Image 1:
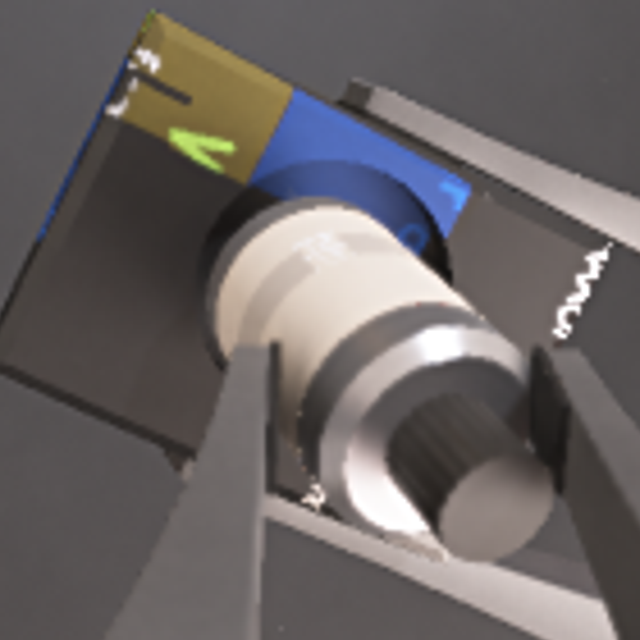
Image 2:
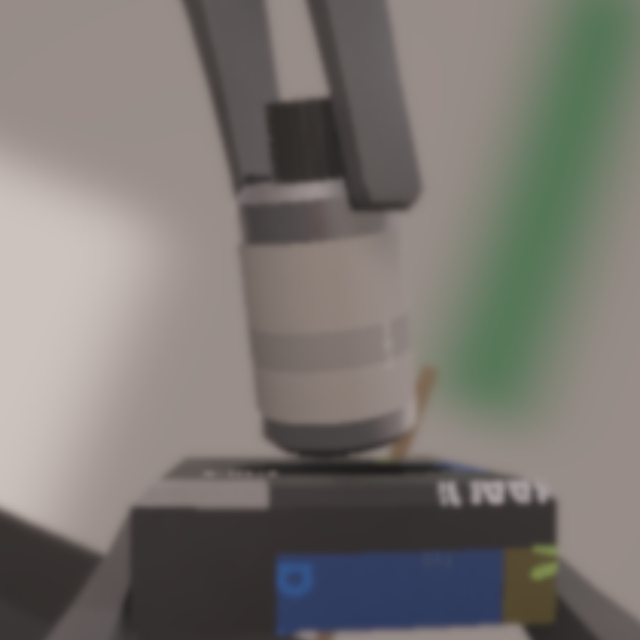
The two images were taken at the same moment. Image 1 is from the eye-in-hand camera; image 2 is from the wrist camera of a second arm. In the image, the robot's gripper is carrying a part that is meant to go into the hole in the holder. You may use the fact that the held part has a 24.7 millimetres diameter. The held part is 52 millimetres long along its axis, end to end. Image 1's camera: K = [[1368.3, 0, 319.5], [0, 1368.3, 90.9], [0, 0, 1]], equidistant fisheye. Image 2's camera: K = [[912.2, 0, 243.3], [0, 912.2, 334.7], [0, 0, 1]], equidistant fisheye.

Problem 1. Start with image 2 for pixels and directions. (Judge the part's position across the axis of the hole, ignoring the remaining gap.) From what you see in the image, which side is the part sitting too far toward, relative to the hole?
The left
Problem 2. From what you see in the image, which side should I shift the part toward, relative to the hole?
The right
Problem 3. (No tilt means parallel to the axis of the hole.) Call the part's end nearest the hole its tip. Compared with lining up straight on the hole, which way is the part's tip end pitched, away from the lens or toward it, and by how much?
Away from the lens, 17°
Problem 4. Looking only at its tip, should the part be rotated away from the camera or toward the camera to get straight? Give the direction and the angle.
Toward the camera, 17°
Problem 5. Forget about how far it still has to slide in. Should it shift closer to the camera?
Yes
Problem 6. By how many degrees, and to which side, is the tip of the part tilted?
5° to the right
